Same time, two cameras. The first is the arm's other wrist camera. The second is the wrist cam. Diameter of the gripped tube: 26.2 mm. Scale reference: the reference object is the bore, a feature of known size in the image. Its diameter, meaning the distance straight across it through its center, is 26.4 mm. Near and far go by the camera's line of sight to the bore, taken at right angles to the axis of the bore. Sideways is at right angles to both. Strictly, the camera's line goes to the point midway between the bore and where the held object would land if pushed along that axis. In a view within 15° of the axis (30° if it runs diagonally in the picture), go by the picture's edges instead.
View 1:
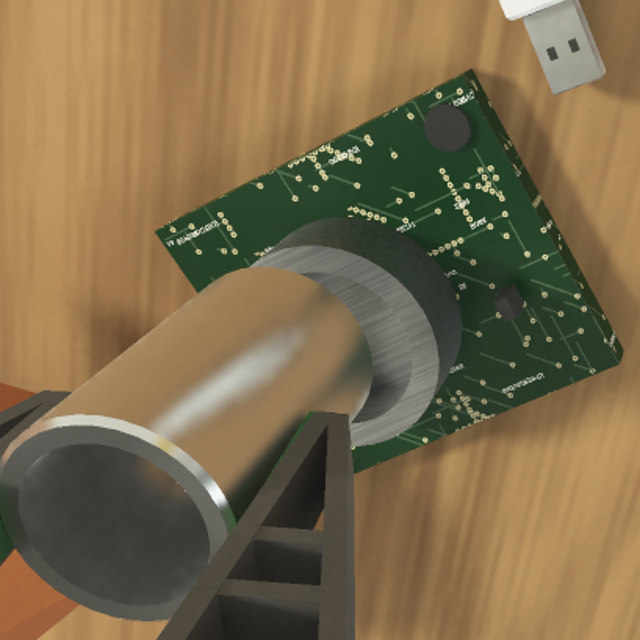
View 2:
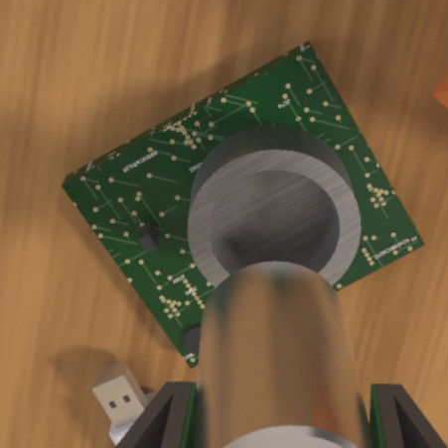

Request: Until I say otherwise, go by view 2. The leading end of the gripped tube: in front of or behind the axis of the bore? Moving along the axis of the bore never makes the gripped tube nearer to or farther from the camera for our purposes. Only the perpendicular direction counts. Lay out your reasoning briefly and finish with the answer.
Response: View 2: leading end at (273,326), bore at (274,230)
View 1: leading end at (280,355), bore at (331,350)
Let g be the gap along the axis, d the offset away from view 2's camera, and s the offset to the right in view 2
s ≈ -1.7 mm
In view 2 it looks 17.0 mm out along the axis: 0.44 g + 0.9 d + 0.01 s = 17.0
In view 1 it looks 5.0 mm out along the axis: 0.53 g - 0.61 d + 0.59 s = 5.0
Solving: g = 21.2 mm, d = 8.6 mm
=> Behind
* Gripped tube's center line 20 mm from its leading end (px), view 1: (218,419)
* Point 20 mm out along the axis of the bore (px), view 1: (283,405)
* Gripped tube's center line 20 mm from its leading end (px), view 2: (278,394)
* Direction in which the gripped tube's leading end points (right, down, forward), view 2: [-0.07, -0.29, 0.95]
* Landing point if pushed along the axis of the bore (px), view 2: (269,269)
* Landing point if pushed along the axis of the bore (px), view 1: (333,300)
